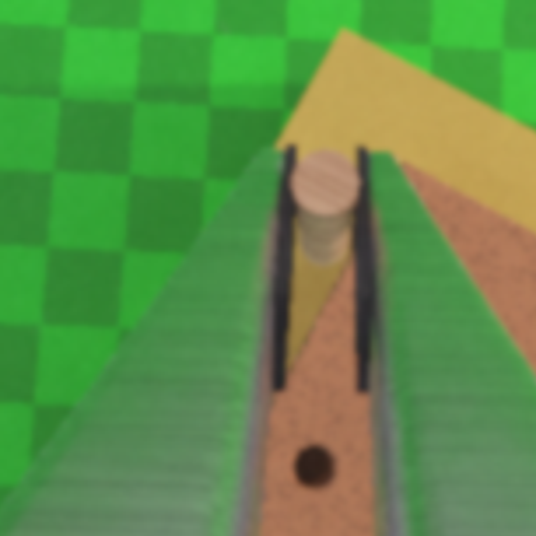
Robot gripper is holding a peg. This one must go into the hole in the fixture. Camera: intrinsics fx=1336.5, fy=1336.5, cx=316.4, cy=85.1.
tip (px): (324, 241)
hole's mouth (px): (314, 467)
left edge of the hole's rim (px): (292, 467)
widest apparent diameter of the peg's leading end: 48 px
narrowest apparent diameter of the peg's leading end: 47 px
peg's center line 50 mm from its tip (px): (325, 189)
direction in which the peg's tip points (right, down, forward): [0.00, 0.23, 0.97]
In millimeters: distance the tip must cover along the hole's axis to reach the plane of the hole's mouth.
Hard to tell when looking along the axis: about 26 to 51 mm. A side view would settle it.
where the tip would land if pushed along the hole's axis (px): (309, 267)
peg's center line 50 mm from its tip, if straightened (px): (353, 190)
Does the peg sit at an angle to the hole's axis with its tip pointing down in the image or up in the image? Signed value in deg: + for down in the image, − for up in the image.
0
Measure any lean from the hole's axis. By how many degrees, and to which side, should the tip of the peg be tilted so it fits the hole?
4° to the left
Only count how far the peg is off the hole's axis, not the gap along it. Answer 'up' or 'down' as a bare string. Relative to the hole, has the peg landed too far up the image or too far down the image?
up
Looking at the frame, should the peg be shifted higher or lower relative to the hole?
Lower
